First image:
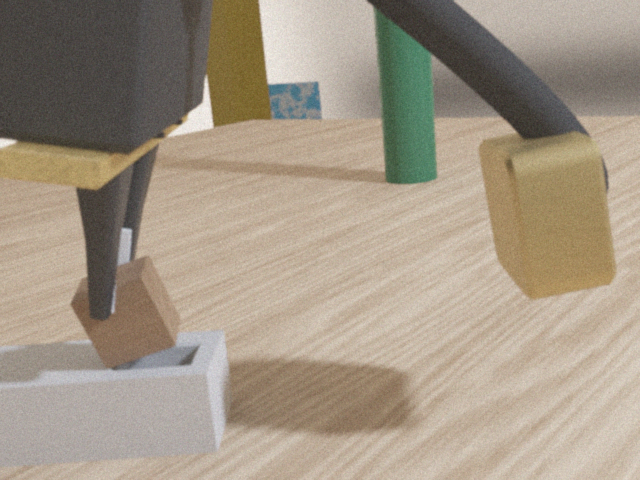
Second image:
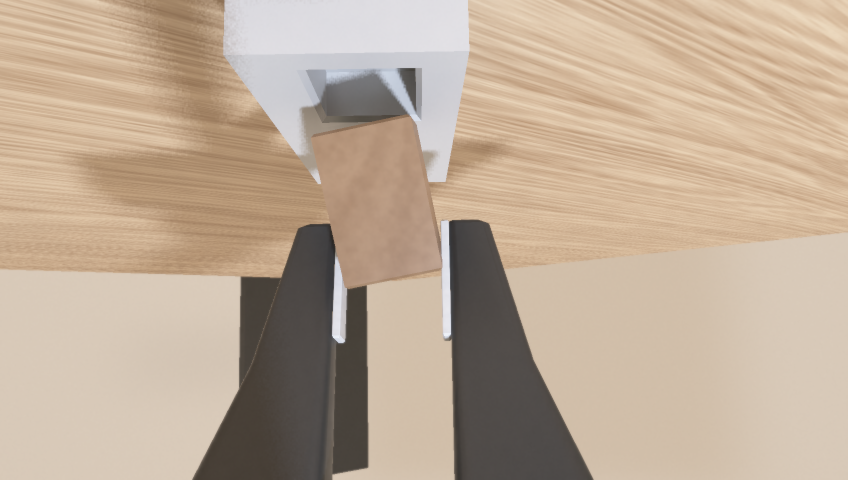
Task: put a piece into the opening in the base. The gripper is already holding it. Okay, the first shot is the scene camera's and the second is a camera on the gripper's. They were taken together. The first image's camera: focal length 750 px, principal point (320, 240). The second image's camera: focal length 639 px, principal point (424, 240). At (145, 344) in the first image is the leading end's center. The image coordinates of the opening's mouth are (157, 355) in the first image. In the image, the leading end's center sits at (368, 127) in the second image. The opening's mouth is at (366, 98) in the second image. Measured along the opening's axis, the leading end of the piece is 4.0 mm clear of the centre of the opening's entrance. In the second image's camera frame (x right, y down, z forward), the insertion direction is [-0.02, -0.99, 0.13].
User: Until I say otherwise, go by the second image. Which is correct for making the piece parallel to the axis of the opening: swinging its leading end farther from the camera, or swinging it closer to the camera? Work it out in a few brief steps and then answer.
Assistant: If it were straight, the piece would be seen about 73° from end-on
It's seen about 86° from end-on
Its back end leans 86 - 73 = 13° farther from the camera, so its leading end points closer to the camera
=> Farther
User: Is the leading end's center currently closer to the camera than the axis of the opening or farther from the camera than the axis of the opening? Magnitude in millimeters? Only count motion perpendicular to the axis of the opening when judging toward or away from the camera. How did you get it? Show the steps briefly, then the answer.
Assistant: The second image: leading end at (368, 127), opening at (366, 98)
The first image: leading end at (145, 344), opening at (157, 355)
Let g be the gap along the axis, d the offset away from the second image's camera, and s the offset to the right in the second image
s ≈ 0.3 mm
In the second image it looks 4.8 mm out along the axis: 0.94 g + 0.34 d = 4.8
In the first image it looks -2.9 mm across the axis (right is positive): -0.93 d - 0.36 s = -2.9
Solving: g = 4.0 mm, d = 3.0 mm
=> Farther, 3.0 mm
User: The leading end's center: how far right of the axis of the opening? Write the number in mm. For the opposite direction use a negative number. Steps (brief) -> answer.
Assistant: Leading end at (368, 127), opening at (366, 98)
Gap along the axis ≈ 4.0 mm
Pushed straight in, it lands at (368, 104)
Its miss has a component of 1.7 px right
Scale that way ≈ 6.02 px/mm
Offset = 1.7 / 6.02 = 0.3 mm
=> 0.3
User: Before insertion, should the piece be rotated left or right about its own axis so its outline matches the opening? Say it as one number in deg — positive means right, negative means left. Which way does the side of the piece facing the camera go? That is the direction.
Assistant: 4
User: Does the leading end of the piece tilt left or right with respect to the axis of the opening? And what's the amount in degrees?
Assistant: Left, 12°
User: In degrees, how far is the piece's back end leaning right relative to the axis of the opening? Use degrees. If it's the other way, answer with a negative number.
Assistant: 12
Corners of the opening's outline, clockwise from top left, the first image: (127, 348), (198, 342), (188, 364), (112, 369)
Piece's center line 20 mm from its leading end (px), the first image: (116, 290)
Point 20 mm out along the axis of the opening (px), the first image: (147, 294)
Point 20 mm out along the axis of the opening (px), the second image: (367, 218)
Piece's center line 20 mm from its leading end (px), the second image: (393, 243)
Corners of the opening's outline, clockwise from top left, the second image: (303, 72), (415, 70), (416, 119), (326, 121)
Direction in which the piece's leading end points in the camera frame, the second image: [-0.20, -0.97, -0.12]
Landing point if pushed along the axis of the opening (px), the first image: (147, 356)
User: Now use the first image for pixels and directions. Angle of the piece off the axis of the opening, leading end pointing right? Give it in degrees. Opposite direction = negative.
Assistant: 16
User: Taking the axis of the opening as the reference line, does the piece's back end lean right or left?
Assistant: Left
